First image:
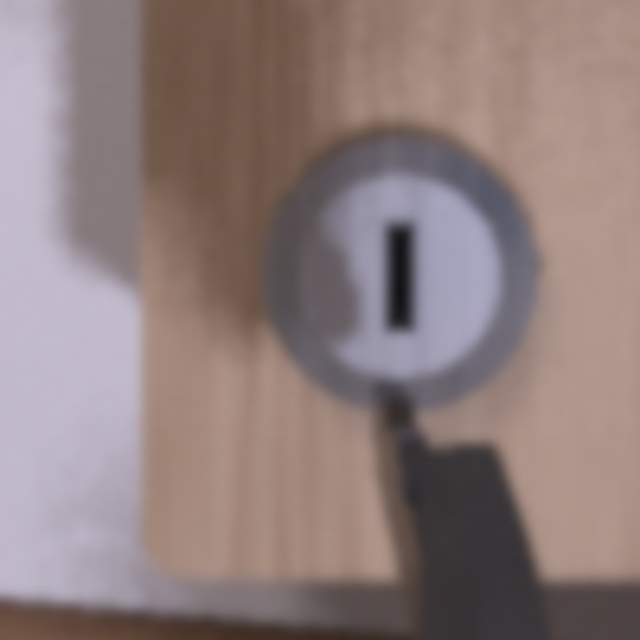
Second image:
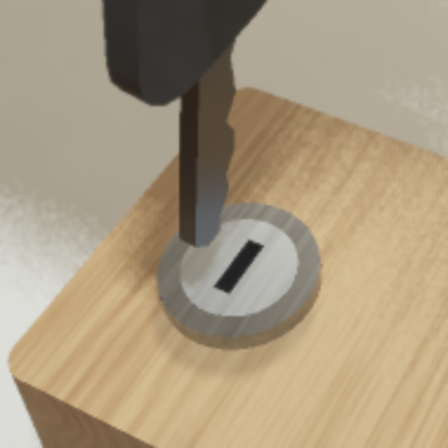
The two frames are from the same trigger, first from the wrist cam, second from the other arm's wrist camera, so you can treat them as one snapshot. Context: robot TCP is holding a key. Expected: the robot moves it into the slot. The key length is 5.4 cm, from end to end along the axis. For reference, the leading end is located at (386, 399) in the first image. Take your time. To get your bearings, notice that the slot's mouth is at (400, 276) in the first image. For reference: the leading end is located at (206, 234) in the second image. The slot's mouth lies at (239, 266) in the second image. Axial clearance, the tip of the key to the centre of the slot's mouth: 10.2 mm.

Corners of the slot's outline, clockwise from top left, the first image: (383, 220), (416, 220), (416, 331), (383, 331)
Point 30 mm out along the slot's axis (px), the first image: (362, 473)
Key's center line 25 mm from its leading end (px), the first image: (436, 590)
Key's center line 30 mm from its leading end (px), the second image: (213, 38)
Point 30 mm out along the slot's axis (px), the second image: (204, 72)
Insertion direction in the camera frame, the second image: [0.00, 0.75, 0.66]
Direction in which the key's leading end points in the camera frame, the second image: [-0.16, 0.69, 0.71]
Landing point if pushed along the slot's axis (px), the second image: (218, 292)
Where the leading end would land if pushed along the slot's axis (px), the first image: (397, 336)
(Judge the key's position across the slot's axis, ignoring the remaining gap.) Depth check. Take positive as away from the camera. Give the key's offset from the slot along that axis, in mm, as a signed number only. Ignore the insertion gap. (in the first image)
+3.9
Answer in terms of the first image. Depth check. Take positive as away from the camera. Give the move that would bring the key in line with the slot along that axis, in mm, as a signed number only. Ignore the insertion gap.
-3.9
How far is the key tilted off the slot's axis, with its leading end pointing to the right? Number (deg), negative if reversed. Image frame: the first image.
-10
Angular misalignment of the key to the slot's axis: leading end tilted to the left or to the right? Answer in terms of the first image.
Left
